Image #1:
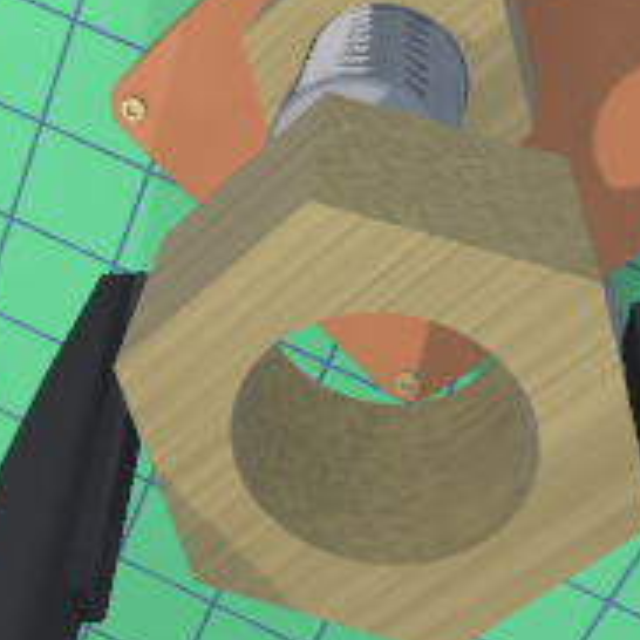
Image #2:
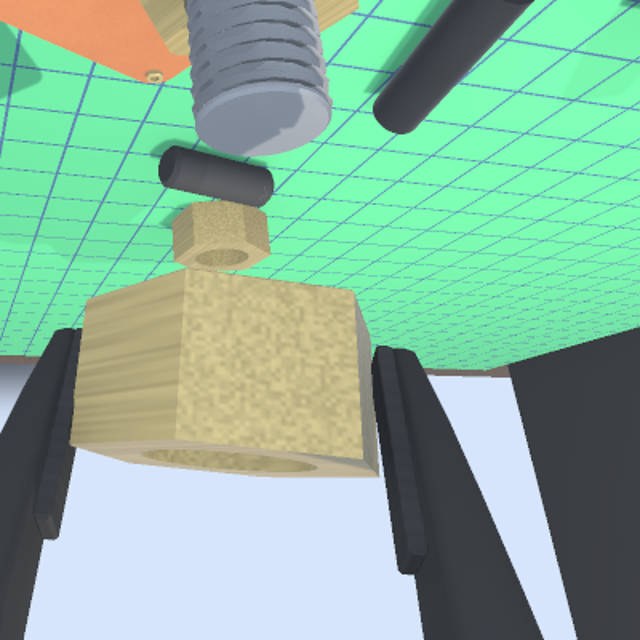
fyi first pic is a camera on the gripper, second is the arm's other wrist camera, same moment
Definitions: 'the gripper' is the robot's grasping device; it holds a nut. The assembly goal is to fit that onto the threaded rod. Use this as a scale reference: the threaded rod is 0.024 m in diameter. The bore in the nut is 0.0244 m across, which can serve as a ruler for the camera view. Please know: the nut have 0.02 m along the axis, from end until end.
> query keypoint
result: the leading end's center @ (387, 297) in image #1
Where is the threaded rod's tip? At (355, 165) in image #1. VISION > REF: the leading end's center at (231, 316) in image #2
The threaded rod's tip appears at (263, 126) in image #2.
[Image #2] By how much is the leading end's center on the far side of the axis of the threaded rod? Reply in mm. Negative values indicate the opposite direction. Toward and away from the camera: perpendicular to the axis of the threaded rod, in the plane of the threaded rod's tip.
+1.5

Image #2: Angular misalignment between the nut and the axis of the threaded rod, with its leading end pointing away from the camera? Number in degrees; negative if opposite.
+2

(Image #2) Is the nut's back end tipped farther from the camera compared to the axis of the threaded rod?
No

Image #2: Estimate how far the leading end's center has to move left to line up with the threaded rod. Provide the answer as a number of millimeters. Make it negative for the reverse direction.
-7.9

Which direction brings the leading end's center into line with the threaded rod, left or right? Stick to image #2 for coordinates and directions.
Right

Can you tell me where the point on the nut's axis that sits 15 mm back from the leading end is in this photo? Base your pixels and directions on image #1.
(383, 399)

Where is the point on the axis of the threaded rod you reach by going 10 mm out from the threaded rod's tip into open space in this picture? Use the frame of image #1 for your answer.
(342, 203)

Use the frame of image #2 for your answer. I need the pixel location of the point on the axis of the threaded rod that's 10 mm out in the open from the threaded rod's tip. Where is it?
(269, 179)

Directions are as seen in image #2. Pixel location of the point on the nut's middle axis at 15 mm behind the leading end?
(228, 420)

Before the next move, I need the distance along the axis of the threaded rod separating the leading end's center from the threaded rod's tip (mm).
31.7

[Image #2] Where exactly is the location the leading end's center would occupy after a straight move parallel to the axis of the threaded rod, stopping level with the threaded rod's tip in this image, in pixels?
(217, 135)

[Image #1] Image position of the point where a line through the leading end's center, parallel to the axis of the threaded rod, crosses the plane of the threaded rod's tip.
(419, 156)
